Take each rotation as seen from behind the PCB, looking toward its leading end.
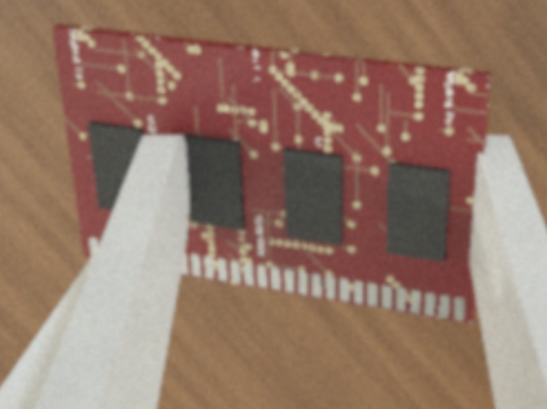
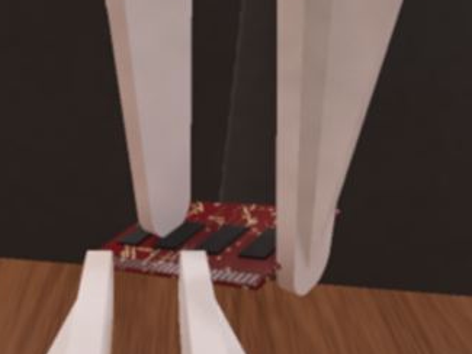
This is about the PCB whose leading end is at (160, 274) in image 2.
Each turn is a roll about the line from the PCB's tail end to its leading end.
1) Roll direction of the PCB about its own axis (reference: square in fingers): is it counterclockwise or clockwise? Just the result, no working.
clockwise
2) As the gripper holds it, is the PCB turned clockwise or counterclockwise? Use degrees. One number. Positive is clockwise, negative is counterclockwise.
17
